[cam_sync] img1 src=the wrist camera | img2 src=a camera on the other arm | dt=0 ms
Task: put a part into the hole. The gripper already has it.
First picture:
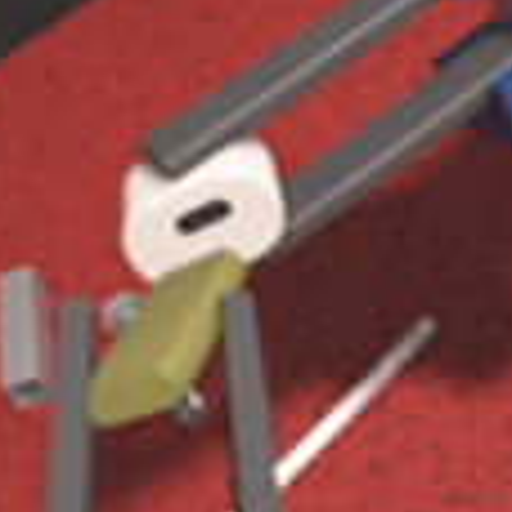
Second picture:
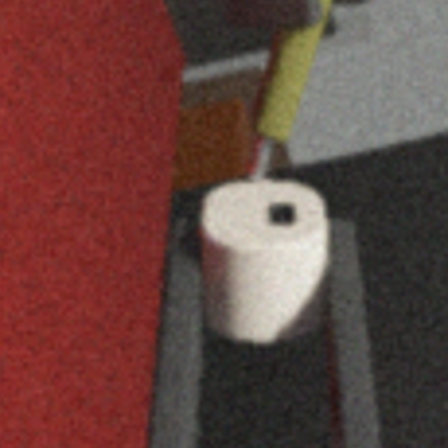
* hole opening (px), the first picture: (203, 216)
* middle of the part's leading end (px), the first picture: (211, 258)
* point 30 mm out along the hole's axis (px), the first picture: (216, 325)
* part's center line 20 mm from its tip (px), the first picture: (183, 308)
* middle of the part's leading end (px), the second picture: (253, 173)
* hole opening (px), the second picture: (281, 213)
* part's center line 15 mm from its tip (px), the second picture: (282, 83)
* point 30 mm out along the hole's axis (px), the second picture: (280, 28)
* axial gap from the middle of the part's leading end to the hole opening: 7 mm
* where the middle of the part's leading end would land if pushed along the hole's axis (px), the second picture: (254, 211)
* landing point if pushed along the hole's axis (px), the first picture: (209, 237)
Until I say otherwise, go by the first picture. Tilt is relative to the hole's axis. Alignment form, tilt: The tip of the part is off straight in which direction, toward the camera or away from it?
The tip is off straight by 14° away from the camera.
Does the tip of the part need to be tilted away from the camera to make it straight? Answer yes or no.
no
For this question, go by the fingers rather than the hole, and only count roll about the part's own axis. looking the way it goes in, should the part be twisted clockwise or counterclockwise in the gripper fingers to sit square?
clockwise
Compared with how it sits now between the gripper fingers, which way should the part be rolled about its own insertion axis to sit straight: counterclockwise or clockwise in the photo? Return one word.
clockwise
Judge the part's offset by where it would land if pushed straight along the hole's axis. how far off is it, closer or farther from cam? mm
farther, 4 mm
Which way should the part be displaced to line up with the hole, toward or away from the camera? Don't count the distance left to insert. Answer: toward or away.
toward
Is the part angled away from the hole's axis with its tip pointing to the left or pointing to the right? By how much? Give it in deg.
15° right
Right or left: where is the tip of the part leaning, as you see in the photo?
right
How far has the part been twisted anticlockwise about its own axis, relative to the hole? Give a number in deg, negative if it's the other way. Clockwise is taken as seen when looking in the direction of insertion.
0
